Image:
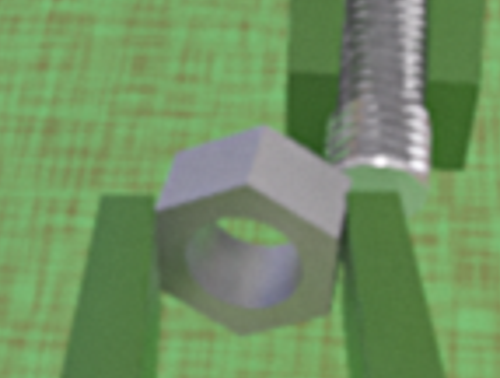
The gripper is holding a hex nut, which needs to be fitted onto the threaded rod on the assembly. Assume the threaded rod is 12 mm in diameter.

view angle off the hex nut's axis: 41°
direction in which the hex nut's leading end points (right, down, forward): [0.19, -0.67, 0.72]
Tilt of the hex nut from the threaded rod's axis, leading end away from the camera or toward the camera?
away
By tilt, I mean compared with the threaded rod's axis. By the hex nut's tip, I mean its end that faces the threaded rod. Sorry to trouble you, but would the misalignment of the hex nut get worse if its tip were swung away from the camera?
Yes
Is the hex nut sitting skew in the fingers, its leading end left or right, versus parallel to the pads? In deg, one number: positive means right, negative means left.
12
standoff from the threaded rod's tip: 2 mm
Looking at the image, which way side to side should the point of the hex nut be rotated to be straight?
Left
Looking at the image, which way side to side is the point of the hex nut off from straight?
Right
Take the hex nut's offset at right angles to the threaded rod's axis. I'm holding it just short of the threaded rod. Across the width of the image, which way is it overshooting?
To the left.
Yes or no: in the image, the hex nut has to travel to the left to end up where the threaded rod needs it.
No
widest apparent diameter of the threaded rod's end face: 103 px
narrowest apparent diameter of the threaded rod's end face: 64 px
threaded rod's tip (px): (375, 194)
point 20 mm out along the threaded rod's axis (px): (368, 346)
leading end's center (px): (261, 203)
